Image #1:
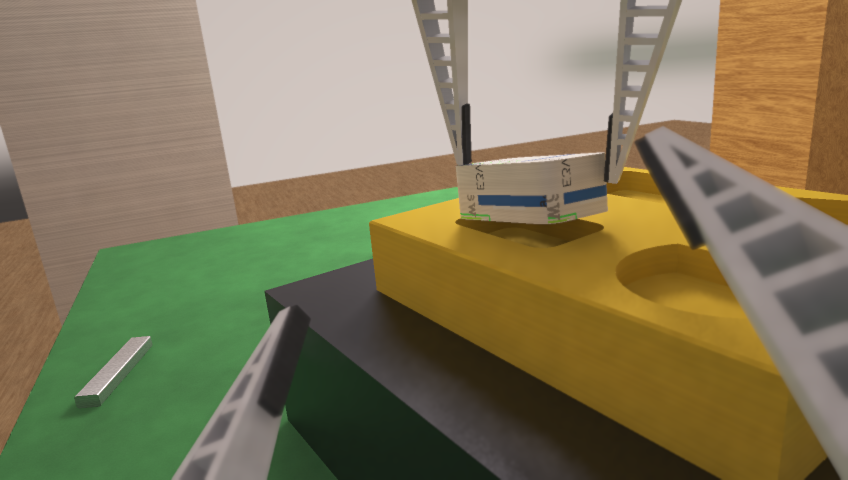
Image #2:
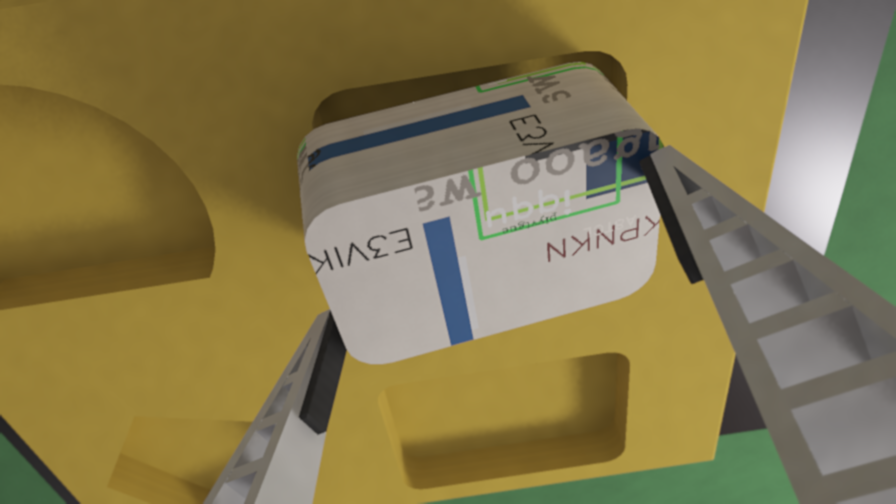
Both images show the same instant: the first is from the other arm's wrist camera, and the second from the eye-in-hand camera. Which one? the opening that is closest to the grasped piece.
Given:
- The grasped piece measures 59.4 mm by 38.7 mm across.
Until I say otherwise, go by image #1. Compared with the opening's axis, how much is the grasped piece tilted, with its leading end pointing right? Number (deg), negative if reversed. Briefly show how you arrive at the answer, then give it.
Leading end at [530, 214]
20 mm back along its center line: [527, 168]
If it were straight, that would be at [529, 169]
The difference has a component of 2.2 px left
At about 2.36 px/mm, that's 2.2 / 2.36 = 0.9 mm
Its rear end leans asin(0.9 / 20) = 3° that way, so its leading end points right
Answer: +3
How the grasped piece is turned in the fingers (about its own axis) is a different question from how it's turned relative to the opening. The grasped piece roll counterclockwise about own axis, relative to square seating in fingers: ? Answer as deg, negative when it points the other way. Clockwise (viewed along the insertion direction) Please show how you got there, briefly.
Across its leading end, its midline runs from [485, 212] to [584, 216]
Square in the fingers, that would run from [469, 216] to [599, 212]
So it's rolled about 24° clockwise
Answer: -24
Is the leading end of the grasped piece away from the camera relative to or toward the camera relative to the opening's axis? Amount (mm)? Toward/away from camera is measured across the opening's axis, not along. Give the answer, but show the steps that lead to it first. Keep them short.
Image #1: leading end at [530, 214], opening at [525, 224]
Image #2: leading end at [463, 179], opening at [476, 164]
Let g be the gap along the axis, d the offset away from image #1's camera, and s the offset to the right in image #1
s ≈ 2.2 mm
In image #1 it looks 4.2 mm out along the axis: 0.96 g + 0.29 d = 4.2
In image #2 it looks -3.2 mm across the axis (right is positive): 0.66 d - 0.75 s = -3.2
Solving: g = 5.1 mm, d = -2.3 mm
Answer: 2.3 mm toward
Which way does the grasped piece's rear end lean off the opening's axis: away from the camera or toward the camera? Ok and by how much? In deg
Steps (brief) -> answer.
Leading end at [530, 214]
20 mm back along its center line: [527, 168]
If it were straight, that would be at [529, 169]
The difference has a component of 1.4 px away from the camera
At about 0.47 px/mm, that's 1.4 / 0.47 = 3.0 mm
Its rear end leans asin(3.0 / 20) = 9° that way, so its leading end points toward the camera
Answer: 9 degrees away
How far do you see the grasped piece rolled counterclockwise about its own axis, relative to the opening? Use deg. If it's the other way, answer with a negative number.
+2
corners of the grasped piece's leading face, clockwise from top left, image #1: [454, 218], [514, 206], [615, 209], [551, 224]
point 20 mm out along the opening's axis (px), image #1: [524, 180]
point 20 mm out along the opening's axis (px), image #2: [489, 220]
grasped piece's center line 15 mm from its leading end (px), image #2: [483, 225]
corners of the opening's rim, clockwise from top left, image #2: [301, 96], [629, 43], [622, 220], [351, 263]
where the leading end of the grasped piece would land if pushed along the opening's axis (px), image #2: [461, 166]
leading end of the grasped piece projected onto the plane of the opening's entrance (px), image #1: [530, 225]
